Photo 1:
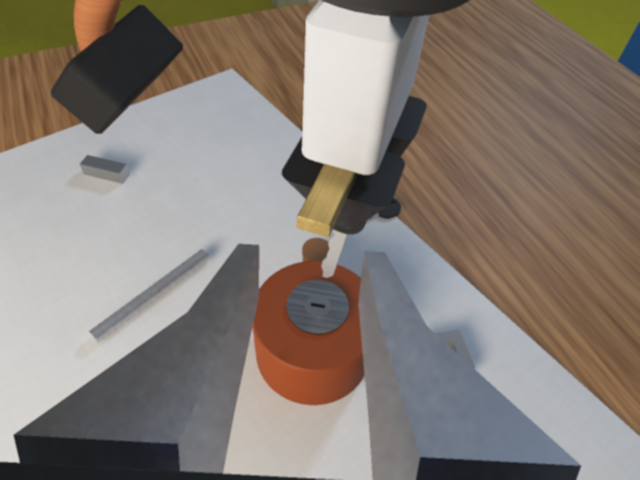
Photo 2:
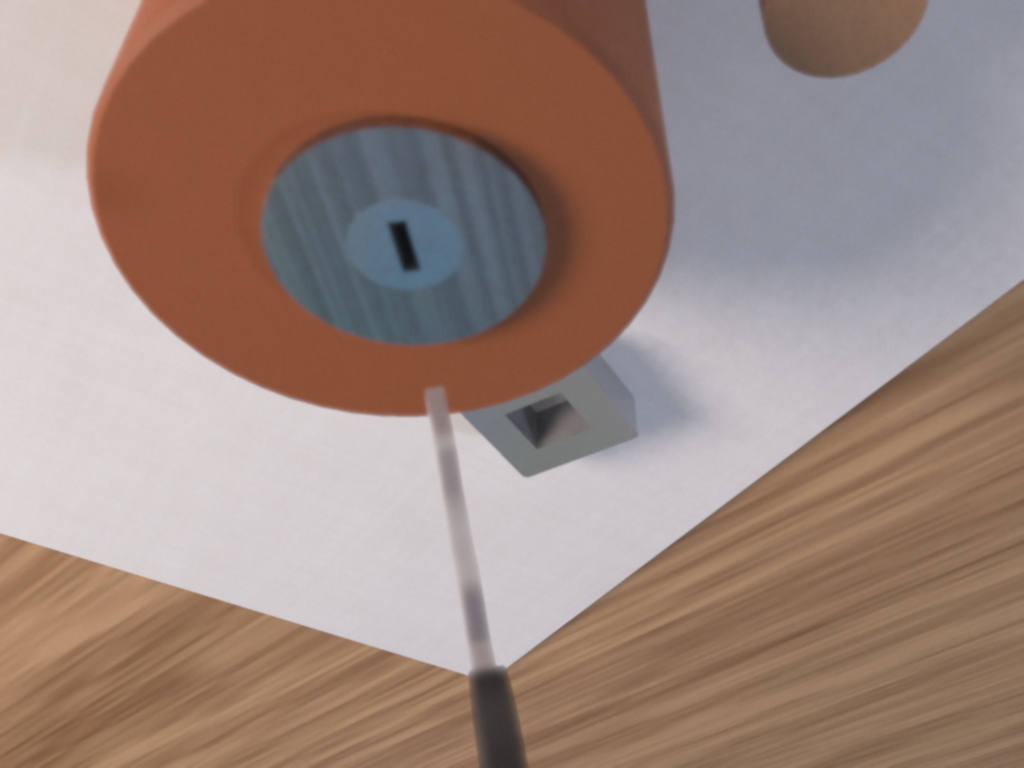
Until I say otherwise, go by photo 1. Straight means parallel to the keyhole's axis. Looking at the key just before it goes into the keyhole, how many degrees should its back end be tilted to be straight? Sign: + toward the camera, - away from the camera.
+9°

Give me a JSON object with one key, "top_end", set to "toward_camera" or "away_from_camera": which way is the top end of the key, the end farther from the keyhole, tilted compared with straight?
{"top_end": "away_from_camera"}

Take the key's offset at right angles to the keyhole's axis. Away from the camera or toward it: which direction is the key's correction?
Toward the camera.

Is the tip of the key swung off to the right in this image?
No.

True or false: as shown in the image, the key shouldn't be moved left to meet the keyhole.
False

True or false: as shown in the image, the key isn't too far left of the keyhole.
True

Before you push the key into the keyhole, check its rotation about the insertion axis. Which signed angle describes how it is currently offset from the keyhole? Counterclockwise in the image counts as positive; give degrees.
-10°

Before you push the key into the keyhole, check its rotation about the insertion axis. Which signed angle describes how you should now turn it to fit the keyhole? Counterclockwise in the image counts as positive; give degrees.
+10°

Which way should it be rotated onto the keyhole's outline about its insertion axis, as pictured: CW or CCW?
CCW
